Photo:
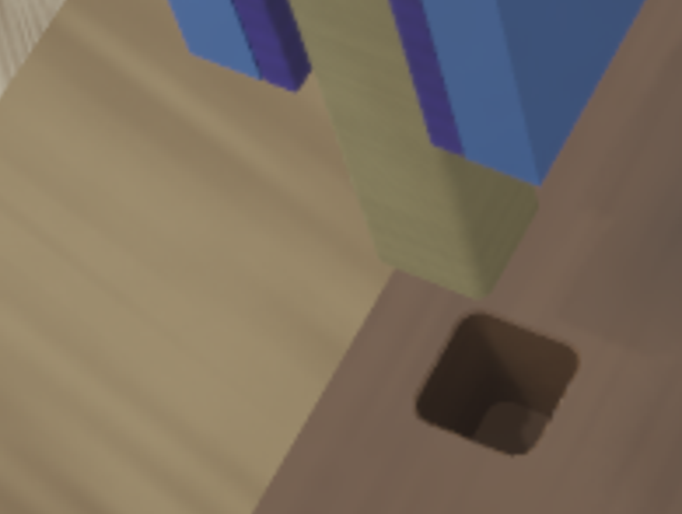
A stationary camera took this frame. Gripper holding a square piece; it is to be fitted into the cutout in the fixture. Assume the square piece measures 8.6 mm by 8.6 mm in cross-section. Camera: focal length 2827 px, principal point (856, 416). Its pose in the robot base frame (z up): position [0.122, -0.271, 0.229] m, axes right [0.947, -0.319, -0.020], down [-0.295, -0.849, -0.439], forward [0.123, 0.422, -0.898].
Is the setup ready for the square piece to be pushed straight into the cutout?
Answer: Yes. It's lined up and straight, so slide it straight in.

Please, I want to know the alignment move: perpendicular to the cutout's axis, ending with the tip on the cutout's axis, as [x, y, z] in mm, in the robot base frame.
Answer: [-0.4, 0.3, 0.0]

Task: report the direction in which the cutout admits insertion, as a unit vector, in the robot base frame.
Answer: [0.00, 0.00, -1.00]

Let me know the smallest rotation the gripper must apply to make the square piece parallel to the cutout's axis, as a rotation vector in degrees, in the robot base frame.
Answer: [0, 0, 0]

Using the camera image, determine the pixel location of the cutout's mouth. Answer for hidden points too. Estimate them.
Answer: (496, 381)

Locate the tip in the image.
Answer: (457, 228)

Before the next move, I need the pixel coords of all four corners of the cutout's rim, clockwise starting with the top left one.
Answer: (468, 305), (585, 350), (526, 460), (407, 412)

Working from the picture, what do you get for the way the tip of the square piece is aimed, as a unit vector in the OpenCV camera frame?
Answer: [0.01, 0.43, 0.90]

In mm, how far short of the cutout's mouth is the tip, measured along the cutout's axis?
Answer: 23 mm

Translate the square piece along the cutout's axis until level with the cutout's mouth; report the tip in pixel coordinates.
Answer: (503, 383)

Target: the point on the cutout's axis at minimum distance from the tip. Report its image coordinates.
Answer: (450, 226)

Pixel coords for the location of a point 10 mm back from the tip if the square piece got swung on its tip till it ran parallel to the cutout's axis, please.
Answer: (434, 150)
